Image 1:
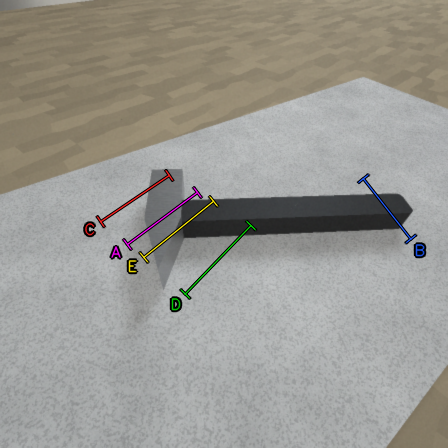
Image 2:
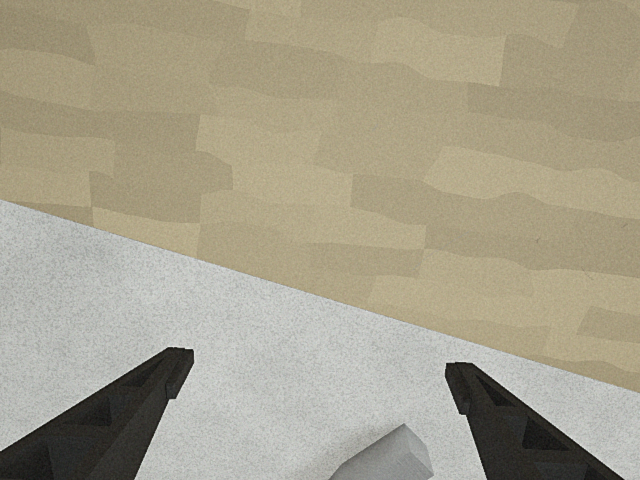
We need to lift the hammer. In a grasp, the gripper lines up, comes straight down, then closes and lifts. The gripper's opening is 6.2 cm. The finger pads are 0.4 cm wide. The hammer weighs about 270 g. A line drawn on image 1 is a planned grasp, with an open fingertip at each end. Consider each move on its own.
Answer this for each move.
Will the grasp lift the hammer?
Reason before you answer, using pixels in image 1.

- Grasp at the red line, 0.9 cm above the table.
Open fingertips: (100, 221) and (169, 175)
Way in: clear.
The fingers overlap it by 1.2 cm from their tips.
They meet a corner or a slope.
That's too steep for friction to hold.
Answer: No

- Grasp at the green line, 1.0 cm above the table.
Open fingertips: (185, 293) and (251, 225)
Way in: a finger hits the hammer at (250, 217).
Answer: No
